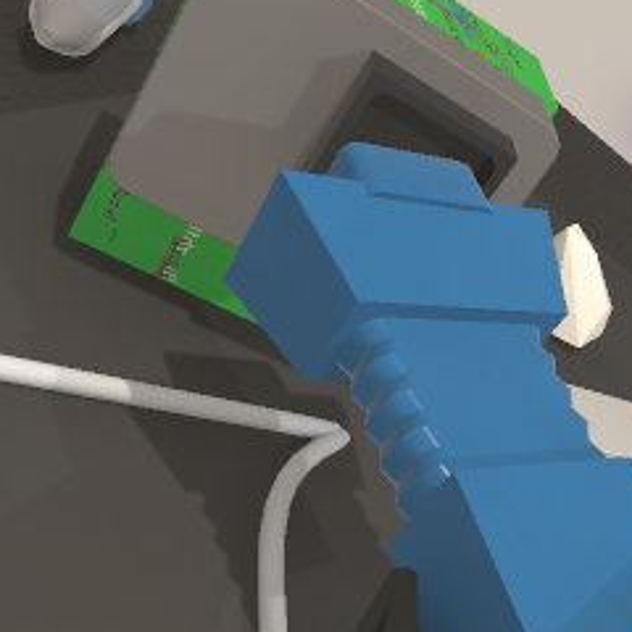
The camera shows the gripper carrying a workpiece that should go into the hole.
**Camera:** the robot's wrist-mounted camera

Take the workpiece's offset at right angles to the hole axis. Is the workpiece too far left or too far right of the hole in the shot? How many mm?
Left, 5.4 mm
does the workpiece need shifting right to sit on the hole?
yes
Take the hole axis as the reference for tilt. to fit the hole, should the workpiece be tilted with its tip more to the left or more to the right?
right
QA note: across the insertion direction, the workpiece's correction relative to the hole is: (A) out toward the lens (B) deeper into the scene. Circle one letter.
B
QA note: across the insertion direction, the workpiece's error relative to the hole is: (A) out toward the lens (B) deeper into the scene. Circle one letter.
A
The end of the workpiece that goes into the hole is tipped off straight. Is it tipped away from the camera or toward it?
toward
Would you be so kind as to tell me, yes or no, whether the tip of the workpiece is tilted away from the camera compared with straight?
No
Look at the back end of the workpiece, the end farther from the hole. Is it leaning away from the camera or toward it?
Away
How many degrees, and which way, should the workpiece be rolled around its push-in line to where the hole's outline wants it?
7° clockwise.
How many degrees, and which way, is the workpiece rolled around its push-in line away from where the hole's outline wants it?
7° counterclockwise.
